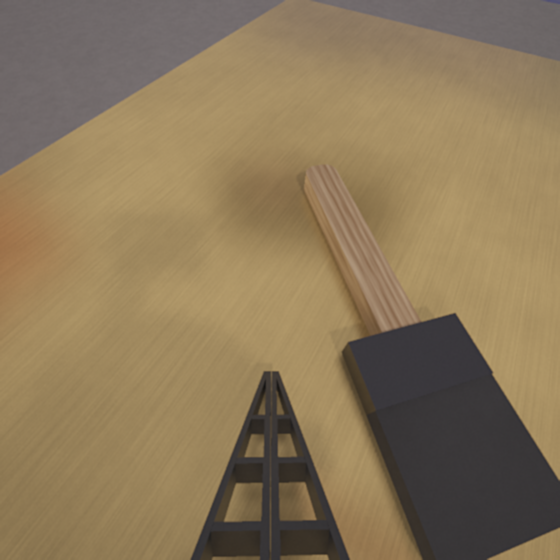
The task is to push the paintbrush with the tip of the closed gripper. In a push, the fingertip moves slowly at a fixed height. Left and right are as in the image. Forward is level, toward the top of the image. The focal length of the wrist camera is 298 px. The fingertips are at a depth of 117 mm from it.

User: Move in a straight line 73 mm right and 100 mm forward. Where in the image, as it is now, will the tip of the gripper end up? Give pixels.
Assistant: [401, 198]

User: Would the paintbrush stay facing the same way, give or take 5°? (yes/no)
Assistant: no
